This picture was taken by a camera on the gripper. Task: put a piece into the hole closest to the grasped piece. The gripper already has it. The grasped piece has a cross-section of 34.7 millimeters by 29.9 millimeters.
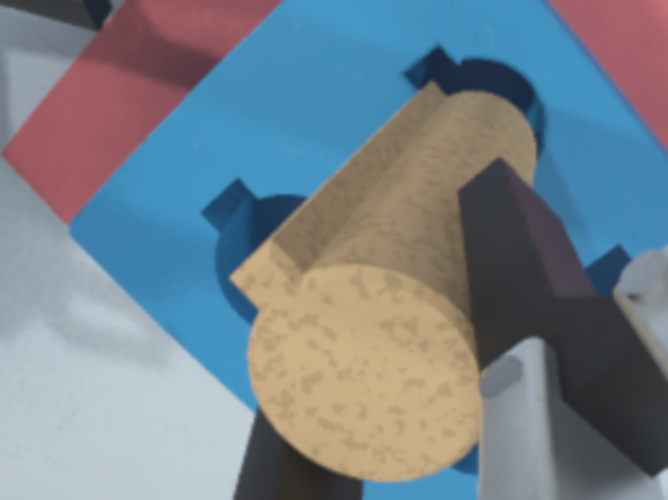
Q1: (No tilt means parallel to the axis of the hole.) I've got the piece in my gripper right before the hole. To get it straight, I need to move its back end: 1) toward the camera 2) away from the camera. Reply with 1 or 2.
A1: 2
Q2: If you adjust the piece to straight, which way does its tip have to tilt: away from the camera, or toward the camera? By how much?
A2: Toward the camera, 4 degrees
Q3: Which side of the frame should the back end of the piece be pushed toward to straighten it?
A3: Right
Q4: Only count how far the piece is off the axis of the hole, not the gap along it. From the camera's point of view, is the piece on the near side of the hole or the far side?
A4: The far side.
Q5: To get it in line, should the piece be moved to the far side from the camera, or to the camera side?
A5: To the camera side, 4 mm.
